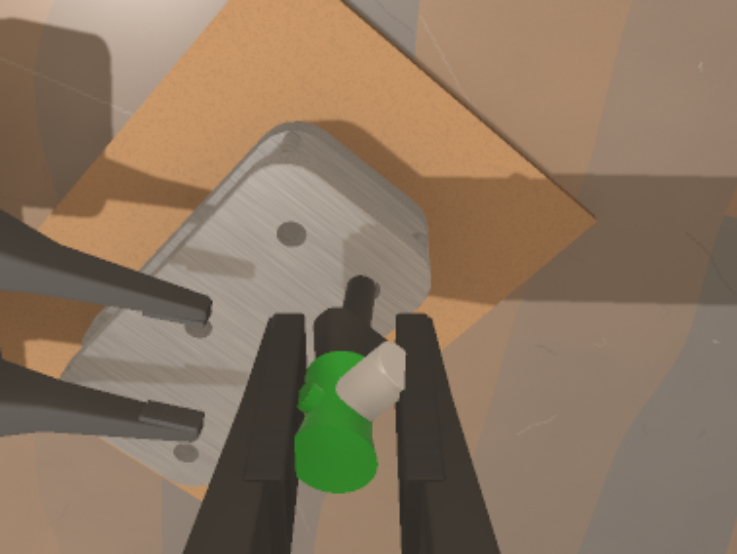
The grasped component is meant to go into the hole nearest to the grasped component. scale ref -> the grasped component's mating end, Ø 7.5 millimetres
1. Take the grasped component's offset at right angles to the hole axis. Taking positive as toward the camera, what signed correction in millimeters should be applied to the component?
-6 mm

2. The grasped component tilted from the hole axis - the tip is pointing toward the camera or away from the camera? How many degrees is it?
0.0°

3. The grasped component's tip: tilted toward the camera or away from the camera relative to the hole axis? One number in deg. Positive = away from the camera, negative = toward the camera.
0.0
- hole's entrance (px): (365,289)
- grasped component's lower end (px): (361,287)
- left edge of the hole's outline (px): (351,288)
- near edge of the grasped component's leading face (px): (362,274)
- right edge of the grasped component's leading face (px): (376,288)
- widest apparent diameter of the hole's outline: 29 px
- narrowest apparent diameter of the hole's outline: 24 px
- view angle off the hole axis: 38.7°
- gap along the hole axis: 6 mm
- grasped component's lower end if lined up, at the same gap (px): (364,305)
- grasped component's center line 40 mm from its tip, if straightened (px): (351,417)
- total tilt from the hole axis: 3.5°
